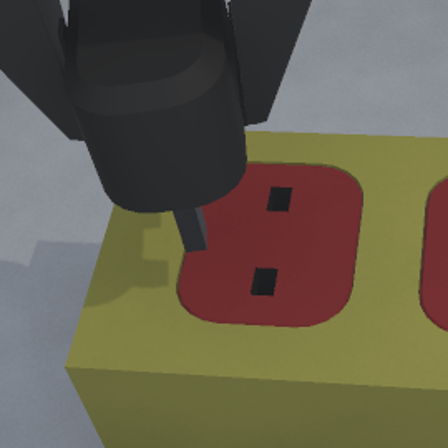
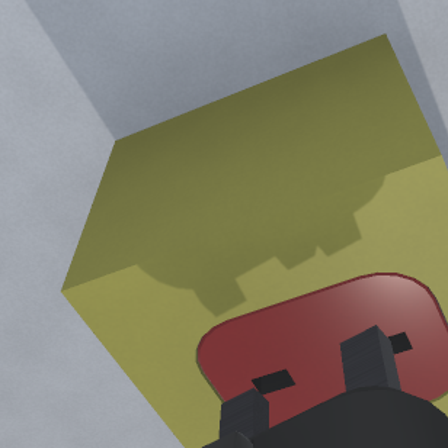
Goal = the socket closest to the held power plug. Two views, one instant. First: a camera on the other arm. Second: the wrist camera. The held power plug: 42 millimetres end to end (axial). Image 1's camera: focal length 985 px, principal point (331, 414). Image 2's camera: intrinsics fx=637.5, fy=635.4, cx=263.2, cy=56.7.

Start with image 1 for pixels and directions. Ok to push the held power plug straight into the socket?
Not yet. Swing the held power plug's back end 2° to the right, pivoting on its leading end. Turn it 12° clockwise, as seen from its back end. Move the held power plug 13 mm to the right and 4 mm nearer to the camera. Then guide it straight in.
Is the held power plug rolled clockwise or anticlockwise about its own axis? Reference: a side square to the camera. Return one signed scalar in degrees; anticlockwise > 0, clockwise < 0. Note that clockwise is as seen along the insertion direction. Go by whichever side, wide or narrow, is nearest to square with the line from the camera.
-10
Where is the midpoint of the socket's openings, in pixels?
(272, 239)
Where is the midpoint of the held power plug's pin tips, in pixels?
(195, 198)
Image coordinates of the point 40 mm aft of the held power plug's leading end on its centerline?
(142, 18)
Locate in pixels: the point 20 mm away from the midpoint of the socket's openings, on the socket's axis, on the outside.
(260, 165)
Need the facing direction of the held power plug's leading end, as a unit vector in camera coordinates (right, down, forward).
[0.09, 0.53, 0.84]
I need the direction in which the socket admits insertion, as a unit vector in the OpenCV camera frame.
[0.05, 0.53, 0.85]
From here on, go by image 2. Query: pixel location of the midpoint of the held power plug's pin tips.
(303, 370)
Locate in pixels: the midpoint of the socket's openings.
(330, 364)
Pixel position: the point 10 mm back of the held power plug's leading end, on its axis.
(307, 432)
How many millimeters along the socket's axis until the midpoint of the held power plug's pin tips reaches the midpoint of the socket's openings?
11 mm
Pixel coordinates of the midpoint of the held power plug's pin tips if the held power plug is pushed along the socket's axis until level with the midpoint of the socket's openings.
(298, 312)
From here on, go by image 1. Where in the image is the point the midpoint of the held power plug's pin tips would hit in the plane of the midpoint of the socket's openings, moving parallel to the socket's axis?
(204, 237)
